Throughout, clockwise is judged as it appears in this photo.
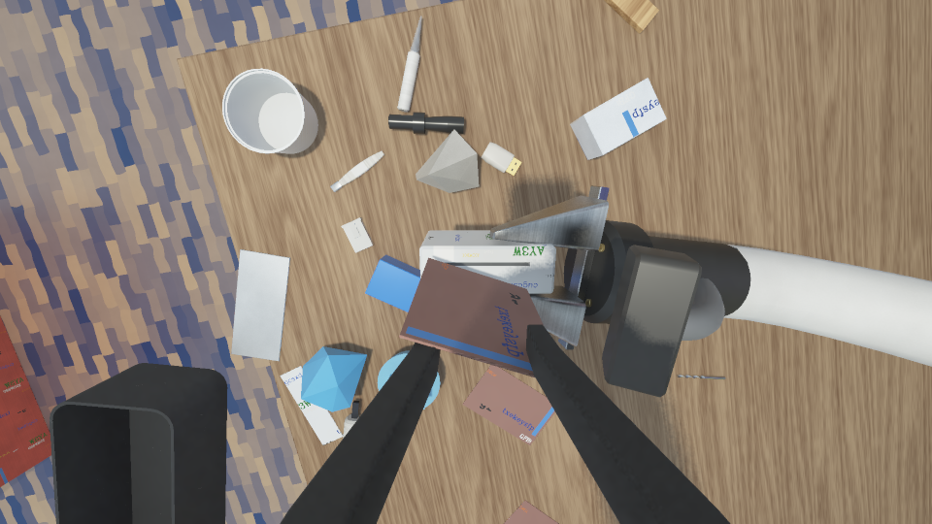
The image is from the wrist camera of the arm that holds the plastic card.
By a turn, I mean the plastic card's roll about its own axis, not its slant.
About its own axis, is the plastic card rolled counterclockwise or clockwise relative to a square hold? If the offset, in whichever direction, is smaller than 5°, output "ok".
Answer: Clockwise

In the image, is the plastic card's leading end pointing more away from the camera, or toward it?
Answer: Away

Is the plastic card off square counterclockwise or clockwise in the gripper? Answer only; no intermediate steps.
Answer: Clockwise
